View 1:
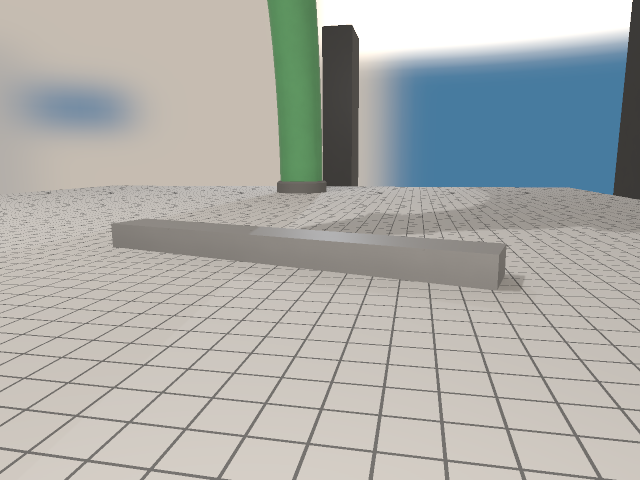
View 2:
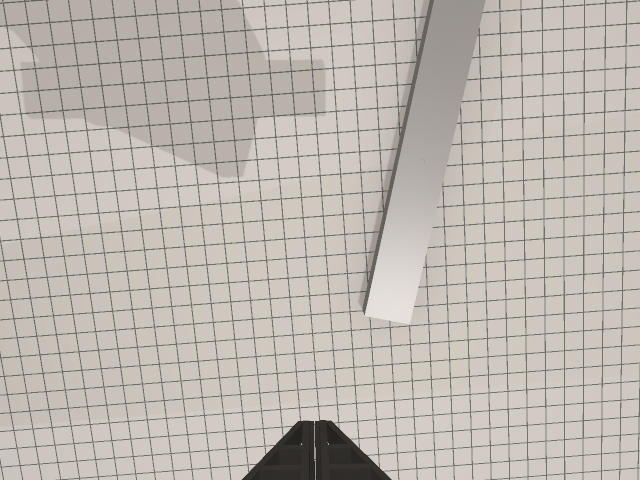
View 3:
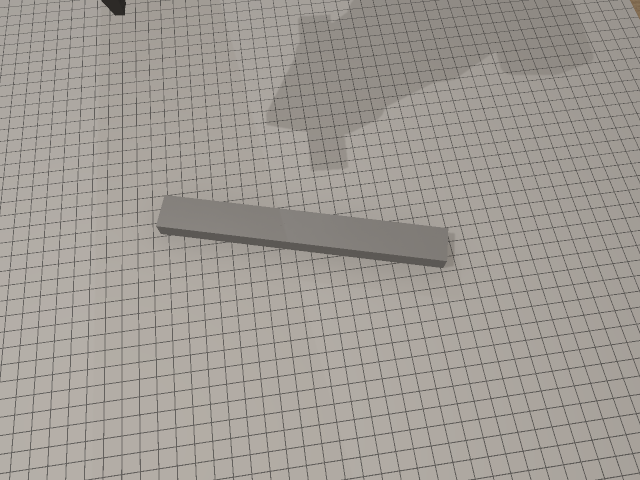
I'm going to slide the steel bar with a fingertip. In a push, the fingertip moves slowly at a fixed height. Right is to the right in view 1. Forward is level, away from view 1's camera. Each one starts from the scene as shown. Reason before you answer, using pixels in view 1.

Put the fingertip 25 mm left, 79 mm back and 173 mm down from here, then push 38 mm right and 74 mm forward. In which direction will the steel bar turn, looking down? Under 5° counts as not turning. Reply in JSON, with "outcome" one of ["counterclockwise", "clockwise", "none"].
Center of mass: (277, 245)
Path: (111, 246) to (206, 227)
Looking along the push, its line passes 95 mm left of the center of mass.
Pushing on the left turns it clockwise.
Answer: {"outcome": "clockwise"}

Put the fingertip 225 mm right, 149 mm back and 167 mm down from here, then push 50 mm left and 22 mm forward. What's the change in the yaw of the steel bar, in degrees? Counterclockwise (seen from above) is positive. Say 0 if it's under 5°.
Center of mass: (277, 245)
Path: (609, 259) to (478, 250)
Looking along the push, its line passes 11 mm right of the center of mass.
The fingertip meets that side 34° from head-on, so it slides along it, and the force ends up near the center of mass.
Answer: 0

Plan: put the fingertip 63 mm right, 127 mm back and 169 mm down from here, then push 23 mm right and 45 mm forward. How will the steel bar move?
Center of mass: (277, 245)
Path: (247, 256) to (299, 240)
Looking along the push, its line passes 5 mm right of the center of mass.
Pushing on the right turns it counterclockwise.
Answer: It slides, and turns counterclockwise by about 15° (seen from above).

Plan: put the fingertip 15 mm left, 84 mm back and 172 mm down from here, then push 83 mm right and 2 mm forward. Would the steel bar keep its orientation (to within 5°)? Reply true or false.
Center of mass: (277, 245)
Path: (123, 245) to (267, 244)
Looking along the push, its line passes 12 mm left of the center of mass.
Pushing on the left turns it clockwise.
Answer: false

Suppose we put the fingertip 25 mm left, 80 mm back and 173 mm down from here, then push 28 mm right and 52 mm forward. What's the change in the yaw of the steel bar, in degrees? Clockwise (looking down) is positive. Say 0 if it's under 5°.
Center of mass: (277, 245)
Path: (110, 246) to (184, 232)
Looking along the push, its line passes 95 mm left of the center of mass.
Pushing on the left turns it clockwise.
Answer: 19

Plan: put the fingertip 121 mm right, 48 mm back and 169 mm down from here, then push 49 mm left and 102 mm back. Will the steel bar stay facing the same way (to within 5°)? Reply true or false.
Center of mass: (277, 245)
Path: (355, 230) to (261, 264)
Looking along the push, its line passes 22 mm left of the center of mass.
Pushing on the left turns it clockwise.
Answer: false
